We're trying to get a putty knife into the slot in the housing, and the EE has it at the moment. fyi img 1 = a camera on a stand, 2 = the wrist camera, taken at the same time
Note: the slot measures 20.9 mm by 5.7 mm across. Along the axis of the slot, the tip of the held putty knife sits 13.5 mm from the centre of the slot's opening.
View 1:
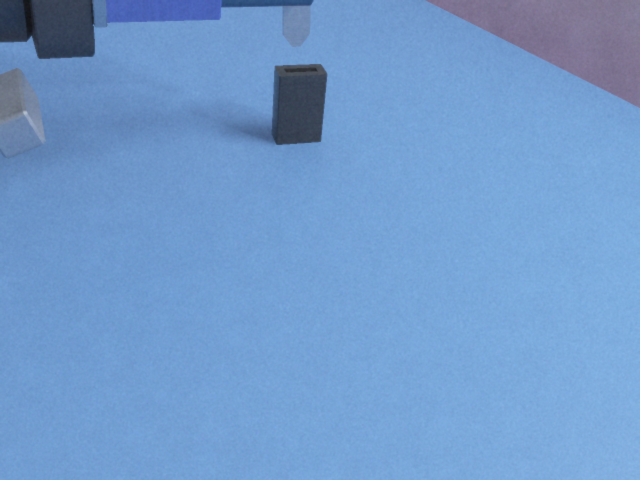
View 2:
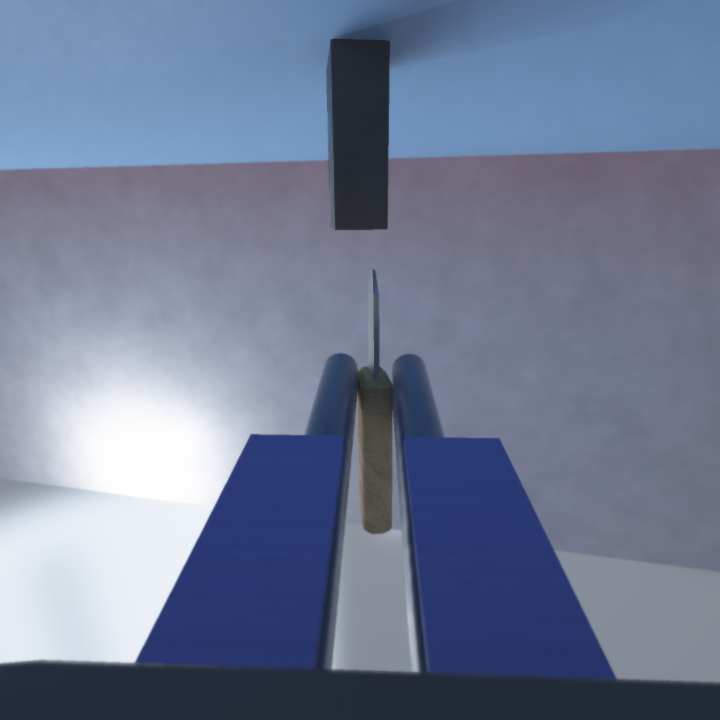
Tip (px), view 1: [296, 46]
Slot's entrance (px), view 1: [300, 70]
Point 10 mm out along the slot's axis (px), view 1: [301, 55]
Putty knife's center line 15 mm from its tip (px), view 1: [296, 22]
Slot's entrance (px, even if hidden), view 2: [356, 228]
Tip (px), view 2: [372, 269]
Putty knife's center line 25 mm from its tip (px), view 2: [373, 341]
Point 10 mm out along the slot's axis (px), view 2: [356, 258]
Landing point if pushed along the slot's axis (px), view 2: [373, 228]
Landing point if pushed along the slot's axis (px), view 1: [295, 66]
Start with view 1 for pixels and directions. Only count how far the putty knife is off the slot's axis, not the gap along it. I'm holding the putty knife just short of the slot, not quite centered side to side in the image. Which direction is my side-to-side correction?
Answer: Rightward.
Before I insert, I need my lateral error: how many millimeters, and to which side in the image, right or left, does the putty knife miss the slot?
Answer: 3.8 mm, left
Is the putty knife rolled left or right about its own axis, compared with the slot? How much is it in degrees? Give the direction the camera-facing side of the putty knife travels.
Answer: 1° right
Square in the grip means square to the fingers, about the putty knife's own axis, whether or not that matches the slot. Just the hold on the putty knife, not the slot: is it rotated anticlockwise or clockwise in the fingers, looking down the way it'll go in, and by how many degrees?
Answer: Clockwise, 7°
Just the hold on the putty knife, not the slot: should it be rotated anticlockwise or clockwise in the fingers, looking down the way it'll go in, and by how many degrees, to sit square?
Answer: Anticlockwise, 7°
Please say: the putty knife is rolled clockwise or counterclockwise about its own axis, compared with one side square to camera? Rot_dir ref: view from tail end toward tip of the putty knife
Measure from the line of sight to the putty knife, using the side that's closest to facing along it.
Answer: Counterclockwise
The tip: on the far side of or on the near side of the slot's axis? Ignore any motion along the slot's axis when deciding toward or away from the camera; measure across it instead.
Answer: Far side
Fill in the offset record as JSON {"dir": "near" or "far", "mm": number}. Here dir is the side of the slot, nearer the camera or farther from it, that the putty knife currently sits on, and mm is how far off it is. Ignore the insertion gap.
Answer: {"dir": "far", "mm": 4.4}
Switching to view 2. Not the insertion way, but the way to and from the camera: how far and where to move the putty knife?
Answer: 1.9 mm farther from the camera
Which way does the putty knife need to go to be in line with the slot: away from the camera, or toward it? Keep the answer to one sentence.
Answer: It needs to go away from the camera.
